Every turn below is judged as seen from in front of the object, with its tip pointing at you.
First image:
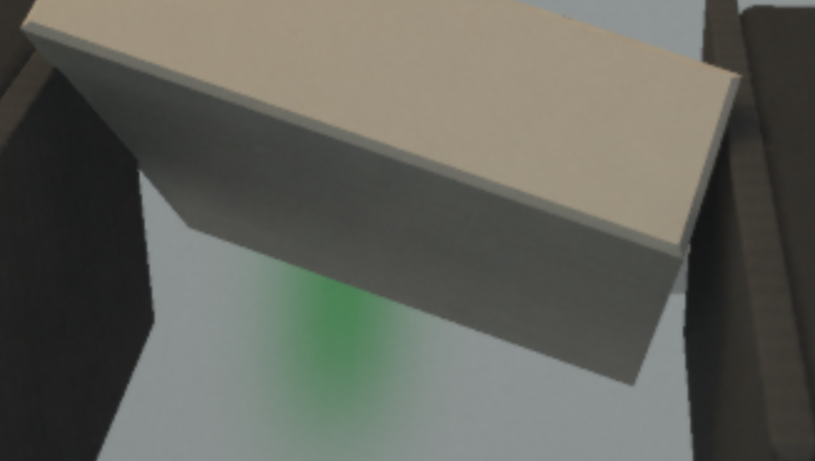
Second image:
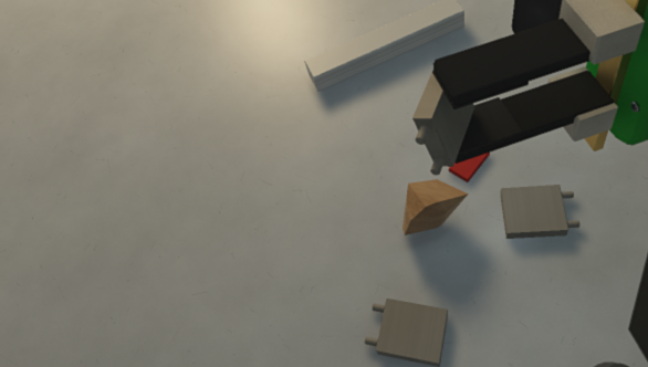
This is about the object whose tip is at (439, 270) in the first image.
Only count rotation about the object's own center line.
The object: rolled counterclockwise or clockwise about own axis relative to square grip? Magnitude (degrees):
counterclockwise, 18 degrees
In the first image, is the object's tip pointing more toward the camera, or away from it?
away
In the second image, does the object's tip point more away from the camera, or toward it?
toward
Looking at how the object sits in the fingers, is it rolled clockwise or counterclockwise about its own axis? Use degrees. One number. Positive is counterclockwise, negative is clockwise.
18
